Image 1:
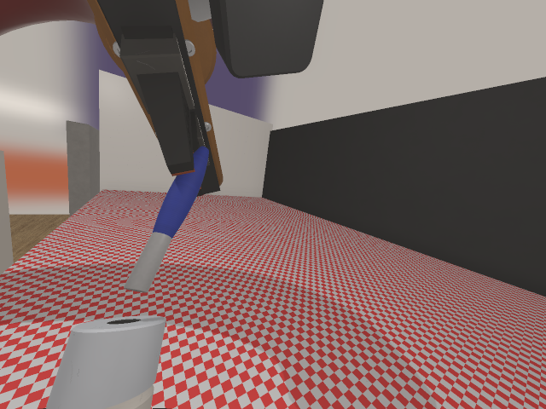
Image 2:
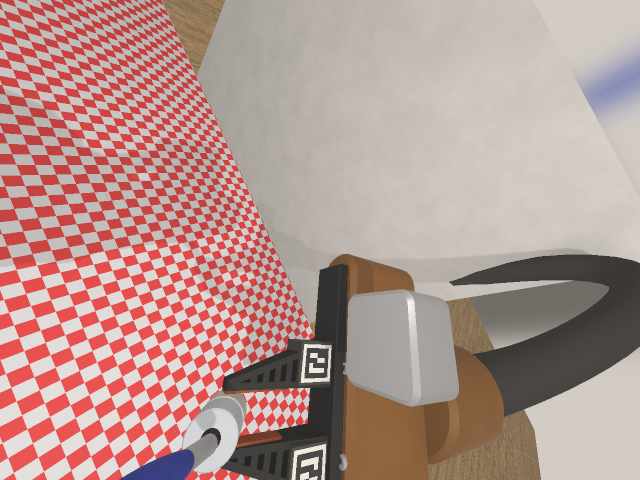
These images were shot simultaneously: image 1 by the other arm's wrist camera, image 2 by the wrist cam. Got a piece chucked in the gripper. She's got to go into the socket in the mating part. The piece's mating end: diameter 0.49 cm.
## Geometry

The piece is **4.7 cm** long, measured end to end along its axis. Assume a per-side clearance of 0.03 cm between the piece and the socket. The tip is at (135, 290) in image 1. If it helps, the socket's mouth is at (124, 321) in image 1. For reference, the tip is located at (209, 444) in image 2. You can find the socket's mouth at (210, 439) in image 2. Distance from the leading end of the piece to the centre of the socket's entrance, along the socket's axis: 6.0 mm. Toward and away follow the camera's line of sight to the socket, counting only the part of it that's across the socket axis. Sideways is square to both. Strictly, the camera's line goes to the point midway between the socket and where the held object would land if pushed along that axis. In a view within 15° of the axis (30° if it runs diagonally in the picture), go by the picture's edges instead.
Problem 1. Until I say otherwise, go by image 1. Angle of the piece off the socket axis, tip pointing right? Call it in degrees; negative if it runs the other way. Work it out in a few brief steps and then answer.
Tip at (135, 290)
30 mm back along its center line: (186, 186)
If it were straight, that would be at (163, 173)
The difference has a component of 25.6 px right
At about 3.84 px/mm, that's 25.6 / 3.84 = 6.7 mm
Its back end leans asin(6.7 / 30) = 13° that way, so its tip points left
Answer: -13
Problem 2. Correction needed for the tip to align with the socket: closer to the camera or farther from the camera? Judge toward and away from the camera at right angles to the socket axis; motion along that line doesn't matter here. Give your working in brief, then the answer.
Image 1: tip at (135, 290), socket at (124, 321)
Image 2: tip at (209, 444), socket at (210, 439)
Let g be the gap along the axis, d the offset away from image 1's camera, and s the offset to the right in image 1
s ≈ 0.6 mm
In image 1 it looks 5.8 mm out along the axis: 0.99 g + 0.13 d = 5.8
In image 2 it looks 0.9 mm out along the axis: 0.39 g + 0.76 d - 0.52 s = 0.9
Solving: g = 6.1 mm, d = -1.5 mm
Answer: farther
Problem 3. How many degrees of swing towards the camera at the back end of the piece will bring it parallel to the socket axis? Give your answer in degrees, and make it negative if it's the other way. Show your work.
If it were straight, the piece would be seen about 89° from end-on
It's seen about 94° from end-on
Its back end leans 94 - 89 = 5° farther from the camera, so its tip points closer to the camera
Answer: 5
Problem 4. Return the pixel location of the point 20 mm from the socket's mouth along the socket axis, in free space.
(147, 229)
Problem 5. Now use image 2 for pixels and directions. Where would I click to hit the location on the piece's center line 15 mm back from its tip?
(178, 466)
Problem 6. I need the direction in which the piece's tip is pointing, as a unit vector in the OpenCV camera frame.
[0.01, 0.48, 0.88]
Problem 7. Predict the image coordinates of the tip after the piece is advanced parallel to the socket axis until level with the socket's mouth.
(214, 434)
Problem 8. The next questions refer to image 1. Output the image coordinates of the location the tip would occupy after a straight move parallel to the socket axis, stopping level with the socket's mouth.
(128, 322)
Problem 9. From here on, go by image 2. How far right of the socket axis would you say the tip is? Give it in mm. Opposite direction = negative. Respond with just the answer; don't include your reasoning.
0.3
